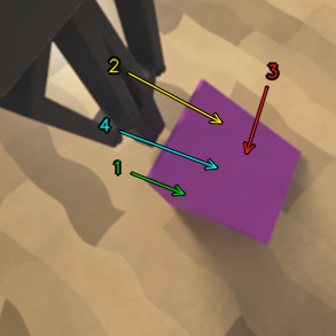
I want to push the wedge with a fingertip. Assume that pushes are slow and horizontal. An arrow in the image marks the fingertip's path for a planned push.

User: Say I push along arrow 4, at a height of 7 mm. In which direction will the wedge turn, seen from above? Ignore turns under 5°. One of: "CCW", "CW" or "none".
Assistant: none
